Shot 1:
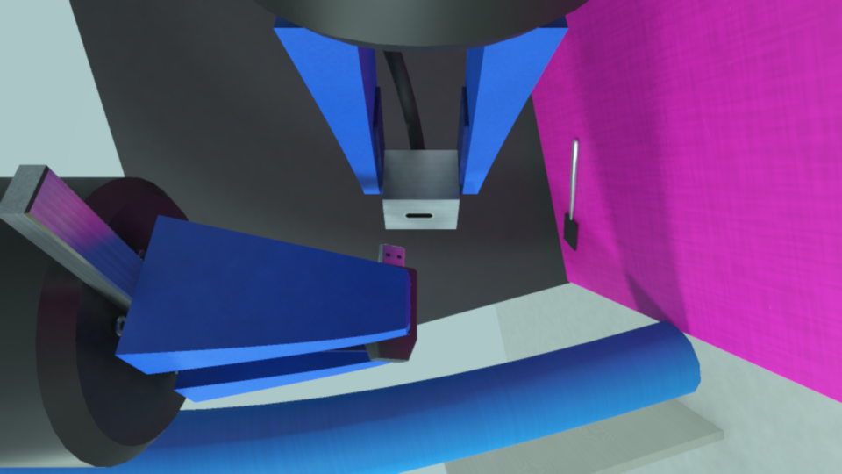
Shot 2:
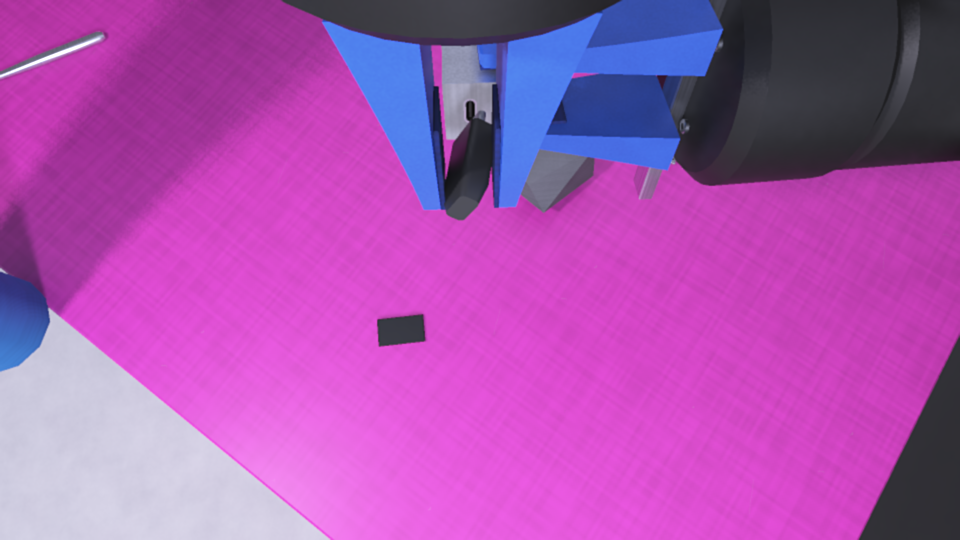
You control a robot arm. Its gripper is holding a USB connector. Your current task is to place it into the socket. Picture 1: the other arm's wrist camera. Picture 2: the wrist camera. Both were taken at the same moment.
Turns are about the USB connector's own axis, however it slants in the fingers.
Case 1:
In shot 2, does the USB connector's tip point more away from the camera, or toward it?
away
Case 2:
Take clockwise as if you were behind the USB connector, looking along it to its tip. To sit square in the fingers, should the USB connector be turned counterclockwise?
yes
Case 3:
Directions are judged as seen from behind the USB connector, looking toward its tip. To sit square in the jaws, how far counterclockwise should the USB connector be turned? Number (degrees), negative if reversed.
30
